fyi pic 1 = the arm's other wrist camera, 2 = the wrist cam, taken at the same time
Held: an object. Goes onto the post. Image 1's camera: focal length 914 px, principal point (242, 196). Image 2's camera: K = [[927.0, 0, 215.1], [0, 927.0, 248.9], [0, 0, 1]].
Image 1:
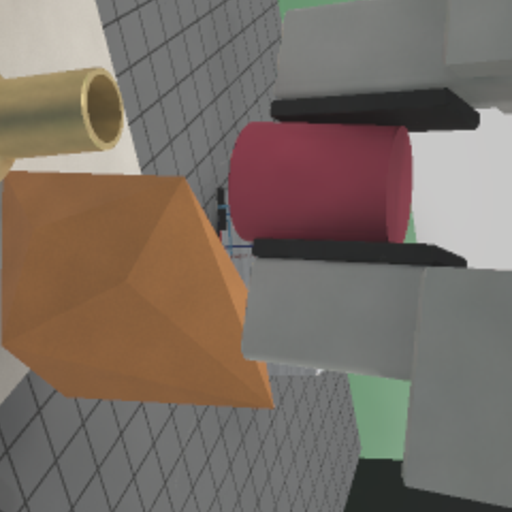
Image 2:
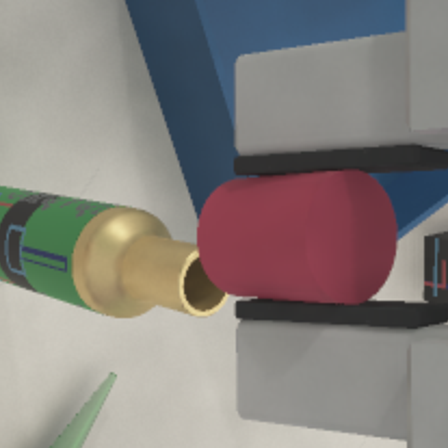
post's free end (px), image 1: (104, 108)
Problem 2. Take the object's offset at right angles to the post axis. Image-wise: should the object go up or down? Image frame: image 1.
Up
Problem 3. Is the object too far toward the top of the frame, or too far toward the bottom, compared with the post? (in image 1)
Too far toward the bottom
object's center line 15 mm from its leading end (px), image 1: (354, 187)
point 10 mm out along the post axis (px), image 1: (169, 101)
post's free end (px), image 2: (206, 282)
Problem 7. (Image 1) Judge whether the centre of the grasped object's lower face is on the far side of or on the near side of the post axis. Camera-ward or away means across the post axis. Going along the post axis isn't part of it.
far side
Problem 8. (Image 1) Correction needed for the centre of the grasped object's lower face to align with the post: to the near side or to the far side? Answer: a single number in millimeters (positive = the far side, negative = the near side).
-6.0
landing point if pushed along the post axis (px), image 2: (164, 223)
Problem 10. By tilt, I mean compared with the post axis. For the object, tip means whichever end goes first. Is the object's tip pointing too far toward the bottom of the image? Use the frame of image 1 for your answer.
No
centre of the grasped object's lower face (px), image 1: (249, 181)
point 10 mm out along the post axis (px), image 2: (246, 292)
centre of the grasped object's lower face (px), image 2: (242, 237)
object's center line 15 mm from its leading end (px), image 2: (317, 237)
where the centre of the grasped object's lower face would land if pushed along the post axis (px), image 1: (132, 190)
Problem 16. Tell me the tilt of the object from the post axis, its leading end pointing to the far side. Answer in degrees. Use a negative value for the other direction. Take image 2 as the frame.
2
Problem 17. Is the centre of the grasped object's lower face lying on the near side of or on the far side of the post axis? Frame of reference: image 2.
near side
